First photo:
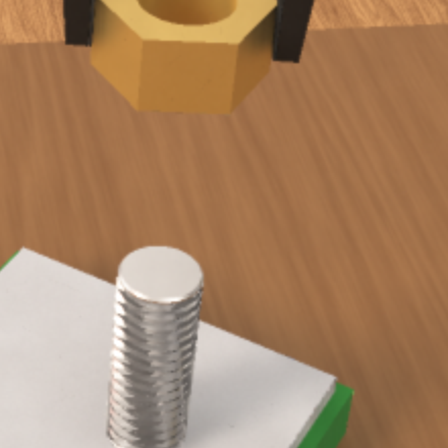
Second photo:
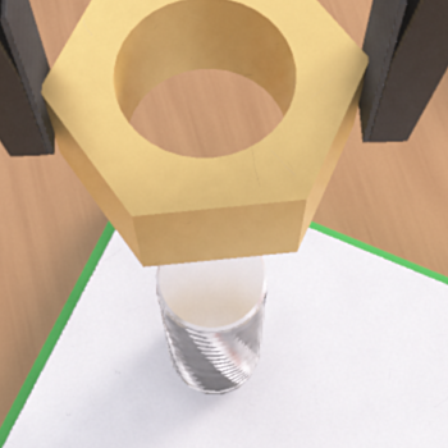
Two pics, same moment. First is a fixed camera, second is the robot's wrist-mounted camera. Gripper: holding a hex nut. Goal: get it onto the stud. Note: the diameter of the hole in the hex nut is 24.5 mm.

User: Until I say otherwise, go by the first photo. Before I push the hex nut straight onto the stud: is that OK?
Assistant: Yes. It's lined up and straight, so slide it straight on.
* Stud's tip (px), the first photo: [161, 271]
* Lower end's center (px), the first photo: [180, 68]
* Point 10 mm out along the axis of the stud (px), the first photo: [163, 243]
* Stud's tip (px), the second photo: [211, 276]
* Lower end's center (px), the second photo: [207, 139]
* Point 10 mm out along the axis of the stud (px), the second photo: [210, 260]
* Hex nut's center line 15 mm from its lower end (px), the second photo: [205, 93]
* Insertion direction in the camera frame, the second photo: [0.03, 0.42, 0.91]
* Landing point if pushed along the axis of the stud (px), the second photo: [212, 276]
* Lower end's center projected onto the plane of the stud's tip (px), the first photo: [160, 271]
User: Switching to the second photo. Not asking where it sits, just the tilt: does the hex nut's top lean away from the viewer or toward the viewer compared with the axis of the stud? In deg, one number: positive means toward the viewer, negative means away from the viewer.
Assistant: 0
